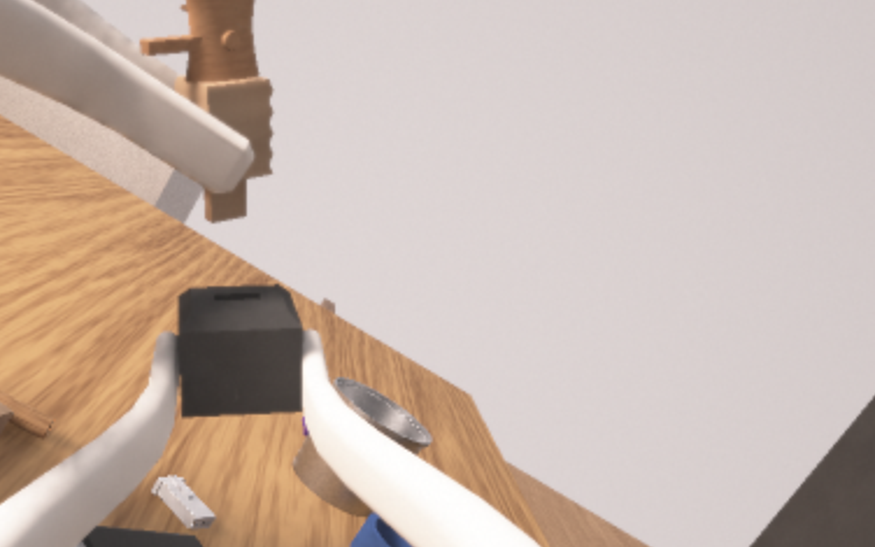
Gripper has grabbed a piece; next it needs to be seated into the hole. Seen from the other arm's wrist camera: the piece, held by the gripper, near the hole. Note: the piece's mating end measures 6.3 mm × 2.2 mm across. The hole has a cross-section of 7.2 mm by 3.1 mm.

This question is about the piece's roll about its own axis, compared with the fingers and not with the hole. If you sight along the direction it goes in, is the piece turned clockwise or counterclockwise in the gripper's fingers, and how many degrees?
Counterclockwise, 27 degrees
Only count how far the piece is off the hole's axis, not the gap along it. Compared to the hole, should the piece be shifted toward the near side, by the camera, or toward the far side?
Toward the near side, 3.0 mm.
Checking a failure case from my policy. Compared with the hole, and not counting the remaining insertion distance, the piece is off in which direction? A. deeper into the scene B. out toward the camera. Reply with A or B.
A
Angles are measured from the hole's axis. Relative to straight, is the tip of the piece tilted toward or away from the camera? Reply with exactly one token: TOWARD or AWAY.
AWAY
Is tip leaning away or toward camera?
away
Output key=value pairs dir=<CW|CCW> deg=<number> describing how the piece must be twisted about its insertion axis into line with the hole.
dir=CW deg=27
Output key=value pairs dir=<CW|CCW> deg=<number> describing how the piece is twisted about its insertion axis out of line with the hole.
dir=CCW deg=27
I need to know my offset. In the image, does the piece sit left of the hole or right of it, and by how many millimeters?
Left of it, 1.4 mm
